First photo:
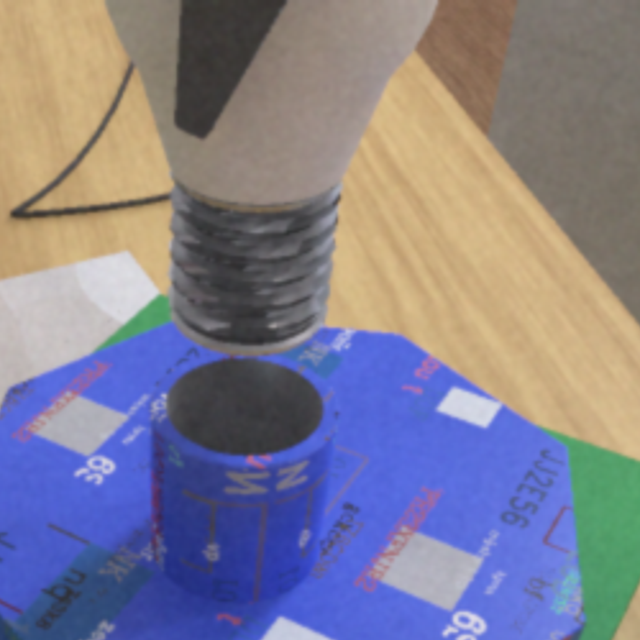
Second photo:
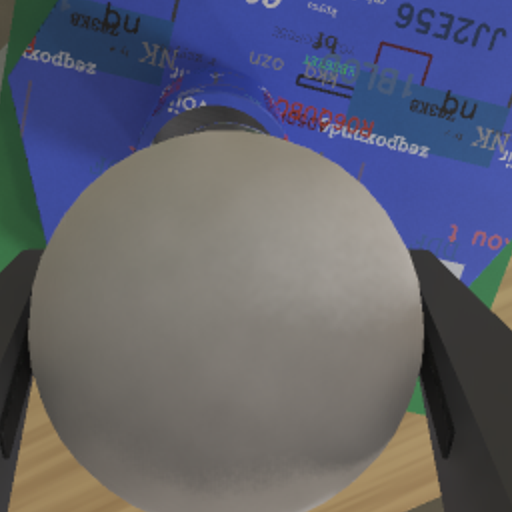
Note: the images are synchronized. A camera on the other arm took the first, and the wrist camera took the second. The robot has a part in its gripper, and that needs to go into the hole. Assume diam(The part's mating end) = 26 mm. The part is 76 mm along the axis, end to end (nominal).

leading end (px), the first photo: (246, 313)
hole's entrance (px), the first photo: (244, 404)
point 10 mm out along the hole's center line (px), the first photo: (247, 356)
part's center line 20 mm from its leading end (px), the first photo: (254, 198)
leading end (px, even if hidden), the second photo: (226, 190)
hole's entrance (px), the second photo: (213, 173)
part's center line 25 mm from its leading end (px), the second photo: (226, 238)
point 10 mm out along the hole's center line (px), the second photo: (212, 187)
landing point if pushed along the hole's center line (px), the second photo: (226, 167)
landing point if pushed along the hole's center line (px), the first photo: (241, 395)

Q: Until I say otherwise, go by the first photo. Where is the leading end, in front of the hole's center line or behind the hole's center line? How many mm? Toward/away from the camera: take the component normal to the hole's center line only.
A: behind, 3 mm

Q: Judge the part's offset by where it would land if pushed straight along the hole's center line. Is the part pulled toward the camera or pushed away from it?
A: pushed
